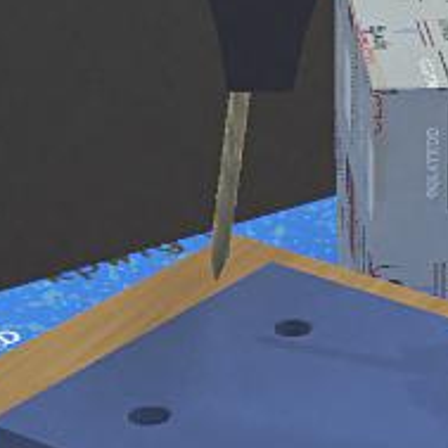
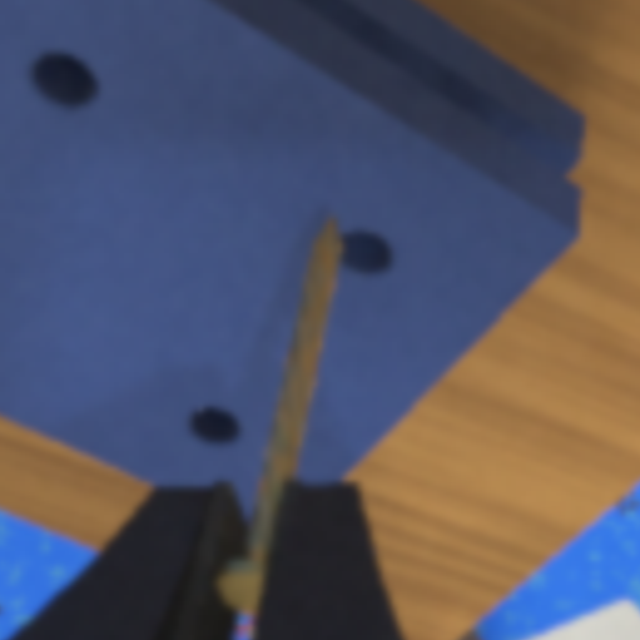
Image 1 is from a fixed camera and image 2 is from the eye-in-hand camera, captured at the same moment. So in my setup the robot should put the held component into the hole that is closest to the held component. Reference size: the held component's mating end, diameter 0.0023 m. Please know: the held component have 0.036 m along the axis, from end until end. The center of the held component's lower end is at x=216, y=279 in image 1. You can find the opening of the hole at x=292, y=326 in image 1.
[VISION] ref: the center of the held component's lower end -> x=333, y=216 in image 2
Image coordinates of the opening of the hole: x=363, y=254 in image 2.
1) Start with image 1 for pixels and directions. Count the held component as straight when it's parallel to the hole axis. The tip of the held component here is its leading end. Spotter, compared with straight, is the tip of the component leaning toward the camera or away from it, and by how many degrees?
Away from the camera, 2°
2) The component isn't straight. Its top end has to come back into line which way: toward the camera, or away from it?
away
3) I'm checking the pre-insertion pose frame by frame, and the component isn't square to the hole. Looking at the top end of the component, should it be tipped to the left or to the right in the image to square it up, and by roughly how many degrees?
To the left, about 8°
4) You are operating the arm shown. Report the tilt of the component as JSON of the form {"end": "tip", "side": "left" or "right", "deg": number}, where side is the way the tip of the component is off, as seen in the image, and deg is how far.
{"end": "tip", "side": "left", "deg": 8}
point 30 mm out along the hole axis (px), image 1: x=288, y=106
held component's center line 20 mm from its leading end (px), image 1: x=234, y=134
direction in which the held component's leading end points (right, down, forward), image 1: [-0.19, 0.86, 0.48]
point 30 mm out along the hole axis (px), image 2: x=313, y=498
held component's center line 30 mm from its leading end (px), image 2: x=269, y=518
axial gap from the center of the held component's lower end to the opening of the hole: 7 mm
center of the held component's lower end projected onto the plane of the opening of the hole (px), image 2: x=345, y=167
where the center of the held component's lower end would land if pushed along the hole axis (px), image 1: x=218, y=329
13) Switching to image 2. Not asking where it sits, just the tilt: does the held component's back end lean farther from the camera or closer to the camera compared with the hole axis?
farther
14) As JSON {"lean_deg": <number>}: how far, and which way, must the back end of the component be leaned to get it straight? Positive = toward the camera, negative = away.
{"lean_deg": 8}
